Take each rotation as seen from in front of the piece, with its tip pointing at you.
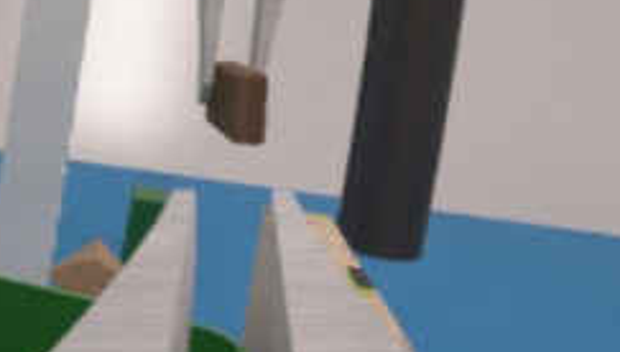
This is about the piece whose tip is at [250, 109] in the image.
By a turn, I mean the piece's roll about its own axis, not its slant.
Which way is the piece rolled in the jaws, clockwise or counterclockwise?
Counterclockwise

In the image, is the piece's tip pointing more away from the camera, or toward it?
Toward

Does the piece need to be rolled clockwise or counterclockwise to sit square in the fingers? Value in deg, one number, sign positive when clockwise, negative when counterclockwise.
8
